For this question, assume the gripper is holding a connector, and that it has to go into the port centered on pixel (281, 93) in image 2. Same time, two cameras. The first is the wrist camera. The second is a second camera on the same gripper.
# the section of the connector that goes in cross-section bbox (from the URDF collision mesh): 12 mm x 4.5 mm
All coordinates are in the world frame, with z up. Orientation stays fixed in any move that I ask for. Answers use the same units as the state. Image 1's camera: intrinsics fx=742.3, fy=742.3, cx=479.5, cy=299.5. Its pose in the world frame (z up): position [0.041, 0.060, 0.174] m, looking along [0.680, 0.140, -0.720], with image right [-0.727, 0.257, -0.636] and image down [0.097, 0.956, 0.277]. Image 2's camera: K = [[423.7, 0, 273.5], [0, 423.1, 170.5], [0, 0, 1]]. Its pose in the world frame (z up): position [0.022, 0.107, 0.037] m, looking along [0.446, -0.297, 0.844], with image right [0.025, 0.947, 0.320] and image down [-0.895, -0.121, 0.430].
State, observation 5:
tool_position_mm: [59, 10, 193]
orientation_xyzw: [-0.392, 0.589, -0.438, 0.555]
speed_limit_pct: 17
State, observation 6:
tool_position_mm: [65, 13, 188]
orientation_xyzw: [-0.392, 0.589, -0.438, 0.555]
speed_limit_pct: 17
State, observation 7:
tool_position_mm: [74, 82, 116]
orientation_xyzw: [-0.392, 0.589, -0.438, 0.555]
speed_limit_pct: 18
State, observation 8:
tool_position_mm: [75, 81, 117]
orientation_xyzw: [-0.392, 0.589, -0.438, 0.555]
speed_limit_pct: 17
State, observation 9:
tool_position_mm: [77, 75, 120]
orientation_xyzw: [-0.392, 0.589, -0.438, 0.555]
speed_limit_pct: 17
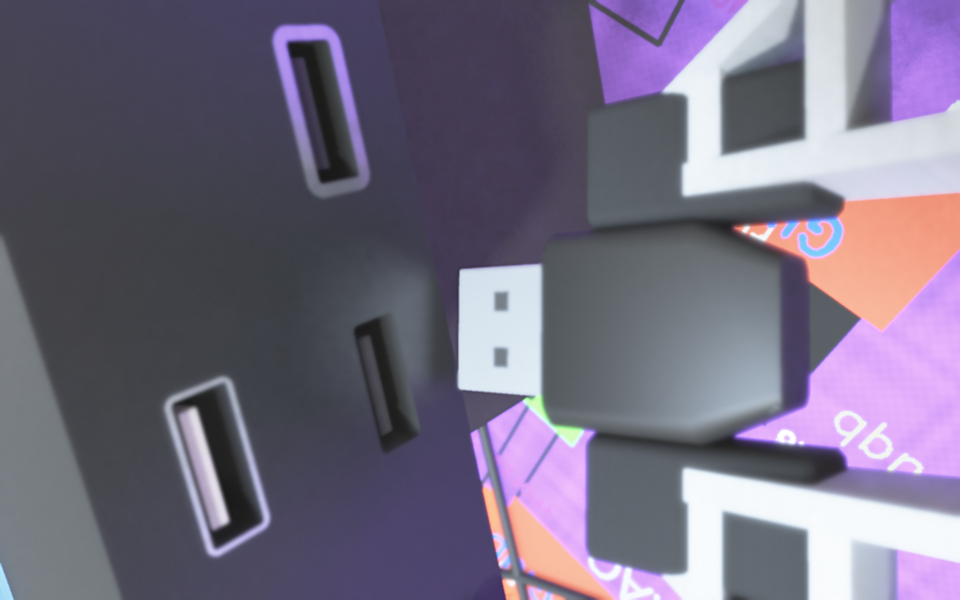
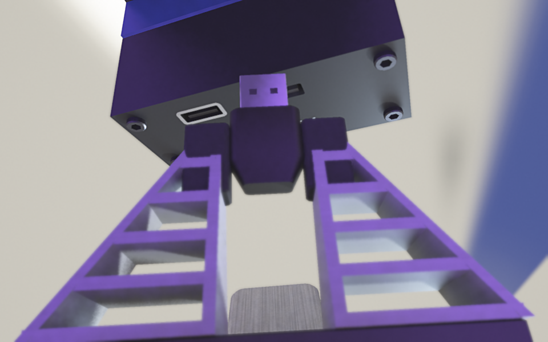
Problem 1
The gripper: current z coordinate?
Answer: 120
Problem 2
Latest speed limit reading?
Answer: 17%
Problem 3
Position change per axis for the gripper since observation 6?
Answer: [12, 62, -68]
